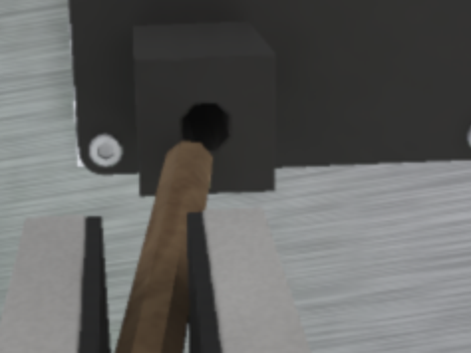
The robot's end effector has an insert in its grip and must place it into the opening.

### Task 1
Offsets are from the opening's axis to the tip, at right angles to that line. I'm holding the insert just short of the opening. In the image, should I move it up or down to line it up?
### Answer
up
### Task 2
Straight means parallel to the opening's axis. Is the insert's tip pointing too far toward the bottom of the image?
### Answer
No
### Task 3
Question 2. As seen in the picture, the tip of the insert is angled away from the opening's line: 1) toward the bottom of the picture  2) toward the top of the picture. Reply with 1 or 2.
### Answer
2
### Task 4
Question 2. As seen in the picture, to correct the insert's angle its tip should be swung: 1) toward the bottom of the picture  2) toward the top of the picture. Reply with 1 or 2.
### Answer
1
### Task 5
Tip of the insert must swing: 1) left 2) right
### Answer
1
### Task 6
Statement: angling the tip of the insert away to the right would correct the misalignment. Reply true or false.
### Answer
false
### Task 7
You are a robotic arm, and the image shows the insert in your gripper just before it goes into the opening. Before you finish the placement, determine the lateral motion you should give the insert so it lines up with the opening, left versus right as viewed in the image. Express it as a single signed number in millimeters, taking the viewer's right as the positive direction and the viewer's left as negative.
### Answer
+2.6 mm
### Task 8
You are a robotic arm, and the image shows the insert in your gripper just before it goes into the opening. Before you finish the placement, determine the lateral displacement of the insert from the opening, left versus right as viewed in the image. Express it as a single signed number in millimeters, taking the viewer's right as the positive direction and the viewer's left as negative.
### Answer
-2.6 mm
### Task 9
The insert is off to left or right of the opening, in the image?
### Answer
Left
